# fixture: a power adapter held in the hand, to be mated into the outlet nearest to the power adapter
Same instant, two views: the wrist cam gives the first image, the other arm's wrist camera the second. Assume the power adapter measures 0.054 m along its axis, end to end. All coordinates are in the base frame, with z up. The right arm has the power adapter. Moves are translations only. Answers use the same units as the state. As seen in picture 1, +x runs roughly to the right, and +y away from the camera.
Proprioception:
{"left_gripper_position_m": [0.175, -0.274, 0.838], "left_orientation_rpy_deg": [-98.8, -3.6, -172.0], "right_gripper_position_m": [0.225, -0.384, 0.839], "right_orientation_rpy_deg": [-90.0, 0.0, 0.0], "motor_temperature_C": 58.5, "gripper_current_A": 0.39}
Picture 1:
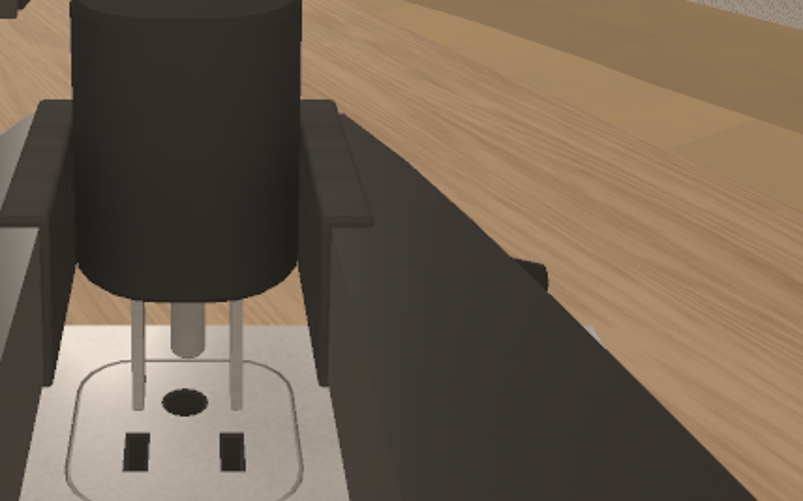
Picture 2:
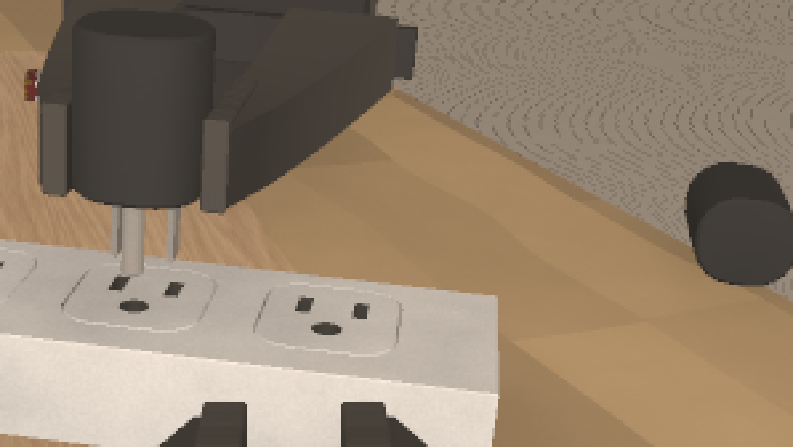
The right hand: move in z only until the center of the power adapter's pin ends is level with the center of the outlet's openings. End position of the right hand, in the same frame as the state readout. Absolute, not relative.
[0.225, -0.384, 0.831]

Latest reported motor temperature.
58.5 C
